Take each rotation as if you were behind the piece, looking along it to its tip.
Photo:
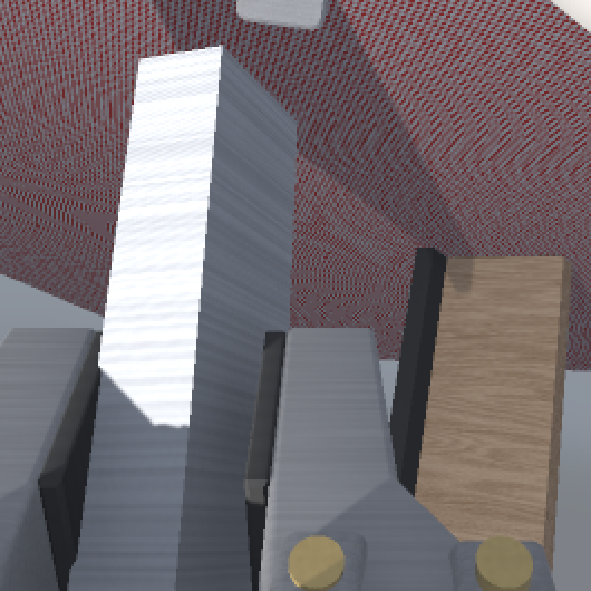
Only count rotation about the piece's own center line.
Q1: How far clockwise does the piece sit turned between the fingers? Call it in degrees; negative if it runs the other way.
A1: -18
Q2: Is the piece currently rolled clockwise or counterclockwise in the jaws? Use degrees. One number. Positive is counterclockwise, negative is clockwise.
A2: 18
